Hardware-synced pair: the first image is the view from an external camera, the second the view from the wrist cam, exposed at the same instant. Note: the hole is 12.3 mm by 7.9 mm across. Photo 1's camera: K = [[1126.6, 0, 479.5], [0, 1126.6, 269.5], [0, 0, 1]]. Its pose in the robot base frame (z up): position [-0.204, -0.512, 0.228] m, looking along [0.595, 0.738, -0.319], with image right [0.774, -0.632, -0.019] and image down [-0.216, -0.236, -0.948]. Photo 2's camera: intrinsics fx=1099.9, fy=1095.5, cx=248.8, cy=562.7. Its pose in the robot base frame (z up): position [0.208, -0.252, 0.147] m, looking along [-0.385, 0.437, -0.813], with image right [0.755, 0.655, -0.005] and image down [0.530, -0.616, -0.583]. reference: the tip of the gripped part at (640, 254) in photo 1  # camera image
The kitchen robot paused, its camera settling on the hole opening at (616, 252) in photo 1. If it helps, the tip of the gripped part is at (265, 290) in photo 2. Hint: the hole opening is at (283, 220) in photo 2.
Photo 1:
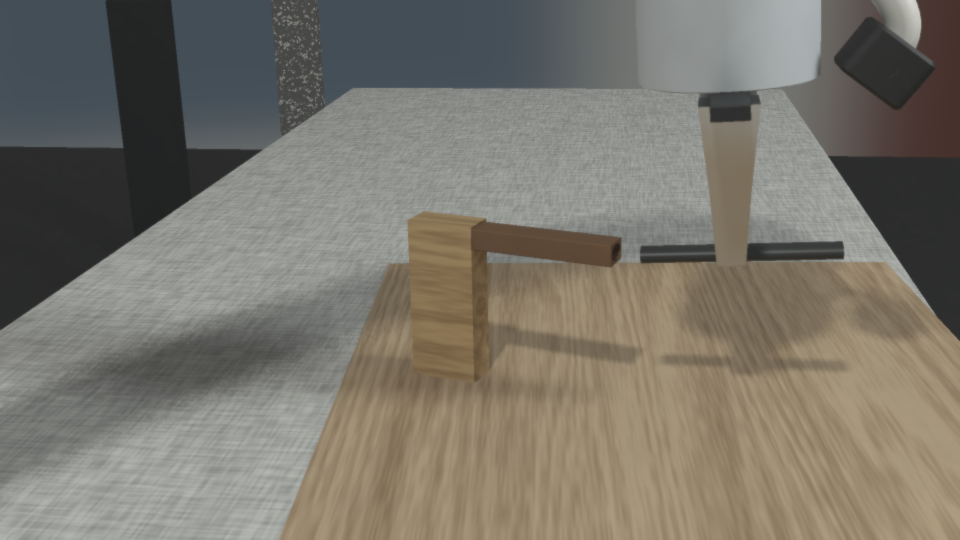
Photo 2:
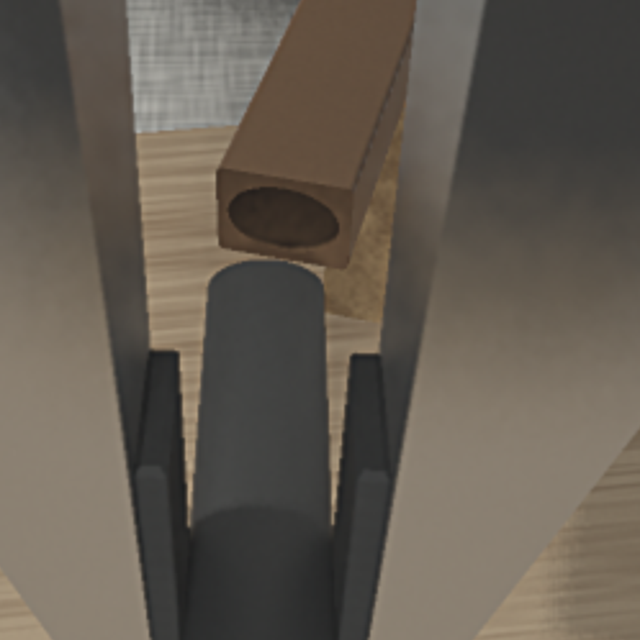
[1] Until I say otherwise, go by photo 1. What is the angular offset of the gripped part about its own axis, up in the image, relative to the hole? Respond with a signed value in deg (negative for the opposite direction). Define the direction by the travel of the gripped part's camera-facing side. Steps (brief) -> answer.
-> Across its leading end, its midline runs from (640, 246) to (641, 262)
Matched to the hole, that would run from (640, 246) to (641, 262)
So it's rolled about 0°
=> 0
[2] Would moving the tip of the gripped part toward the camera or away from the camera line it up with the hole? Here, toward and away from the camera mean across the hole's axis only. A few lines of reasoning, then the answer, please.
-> Photo 1: leading end at (640, 254), hole at (616, 252)
Photo 2: leading end at (265, 290), hole at (283, 220)
Let g be the gap along the axis, d the offset away from photo 1's camera, and s the offset downward in photo 1
s ≈ -0.3 mm
In photo 1 it looks 11.0 mm out along the axis: 0.95 g + 0.3 d = 11.0
In photo 2 it looks 1.1 mm across the axis (right is positive): 1.0 d - 0.02 s = 1.1
Solving: g = 11.2 mm, d = 1.1 mm
=> Toward
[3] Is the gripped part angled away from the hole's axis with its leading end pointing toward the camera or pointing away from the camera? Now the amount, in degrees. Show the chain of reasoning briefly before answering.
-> If it were straight, the gripped part would be seen about 74° from end-on
It's seen about 86° from end-on
Its tail end leans 86 - 74 = 12° away from the camera, so its leading end points toward the camera
=> 12° toward
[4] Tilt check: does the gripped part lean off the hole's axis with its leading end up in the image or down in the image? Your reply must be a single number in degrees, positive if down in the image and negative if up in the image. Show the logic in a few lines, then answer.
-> Leading end at (640, 254)
50 mm back along its center line: (756, 252)
If it were straight, that would be at (753, 268)
The difference has a component of 16.4 px up in the image
At about 2.32 px/mm, that's 16.4 / 2.32 = 7.1 mm
Its tail end leans asin(7.1 / 50) = 8° that way, so its leading end points down in the image
=> 8
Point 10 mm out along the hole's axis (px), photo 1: (637, 254)
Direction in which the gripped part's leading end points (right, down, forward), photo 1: [-0.98, 0.02, 0.21]
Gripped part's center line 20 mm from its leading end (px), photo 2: (263, 427)
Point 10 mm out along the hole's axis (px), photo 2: (258, 279)
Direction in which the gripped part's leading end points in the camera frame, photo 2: [0.02, -0.77, 0.63]
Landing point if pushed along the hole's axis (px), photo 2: (293, 222)
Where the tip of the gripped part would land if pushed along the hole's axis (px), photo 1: (616, 251)
